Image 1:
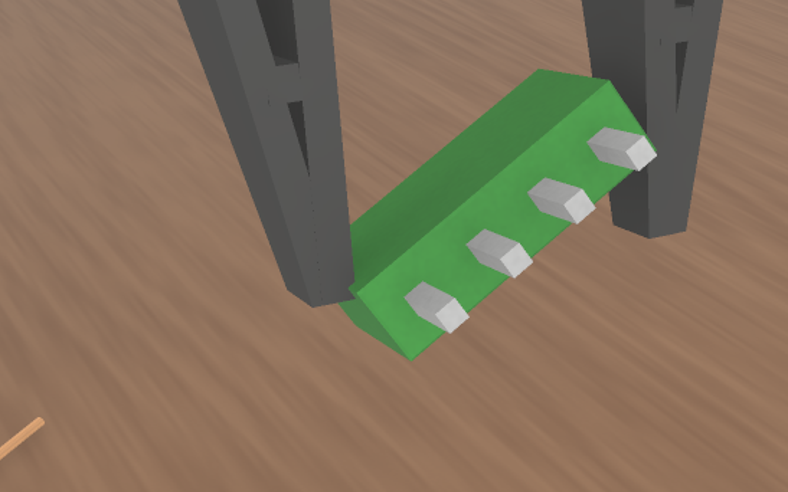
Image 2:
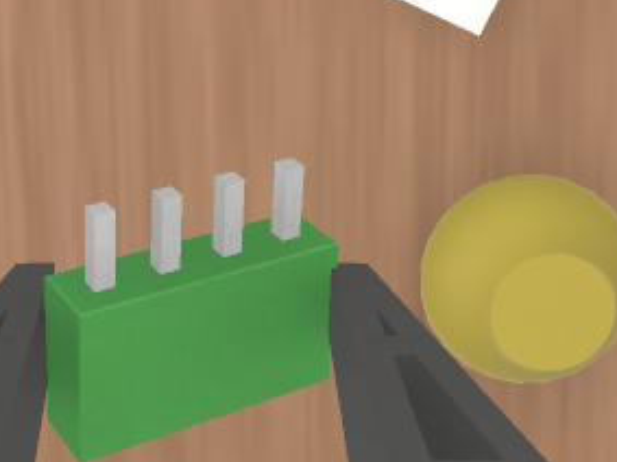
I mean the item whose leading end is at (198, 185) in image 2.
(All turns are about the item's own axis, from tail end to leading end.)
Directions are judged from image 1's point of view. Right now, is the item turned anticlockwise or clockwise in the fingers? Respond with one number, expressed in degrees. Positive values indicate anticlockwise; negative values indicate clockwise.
30
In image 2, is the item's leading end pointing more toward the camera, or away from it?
Toward
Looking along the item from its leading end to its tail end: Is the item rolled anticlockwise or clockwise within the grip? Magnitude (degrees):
Anticlockwise, 30°
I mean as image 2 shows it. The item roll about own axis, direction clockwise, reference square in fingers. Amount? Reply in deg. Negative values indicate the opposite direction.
-30
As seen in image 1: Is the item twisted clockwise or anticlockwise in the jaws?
Anticlockwise
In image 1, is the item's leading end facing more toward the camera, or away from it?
Toward
